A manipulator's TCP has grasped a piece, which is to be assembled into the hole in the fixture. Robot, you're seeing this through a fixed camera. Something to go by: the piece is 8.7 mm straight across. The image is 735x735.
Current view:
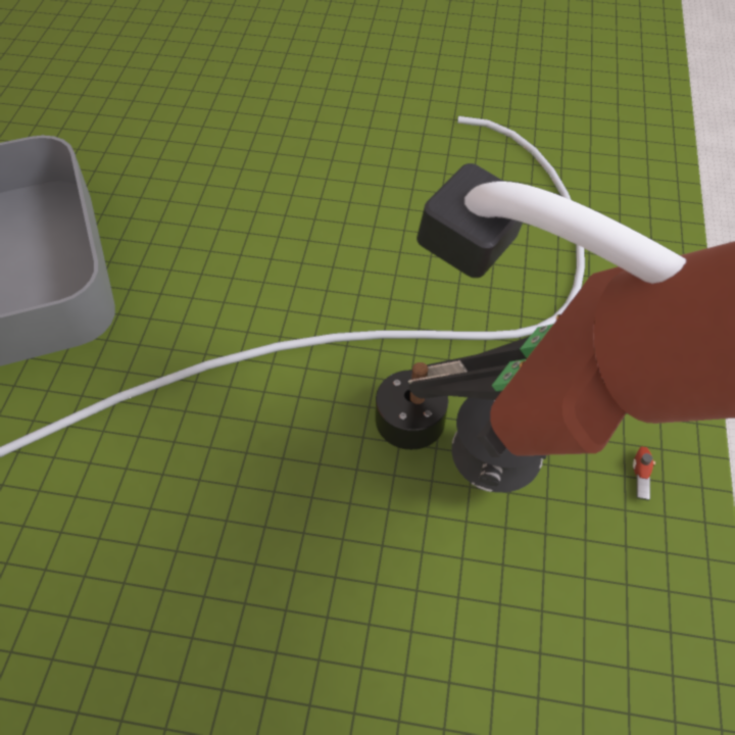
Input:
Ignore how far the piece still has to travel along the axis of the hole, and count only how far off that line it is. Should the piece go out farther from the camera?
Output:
Yes
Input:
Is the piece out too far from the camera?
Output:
No
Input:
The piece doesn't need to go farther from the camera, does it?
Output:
Yes, it does.
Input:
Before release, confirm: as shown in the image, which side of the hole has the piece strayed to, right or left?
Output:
Right
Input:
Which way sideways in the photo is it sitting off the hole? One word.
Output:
right
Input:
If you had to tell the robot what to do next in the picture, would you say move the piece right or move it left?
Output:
I'd say move it left.
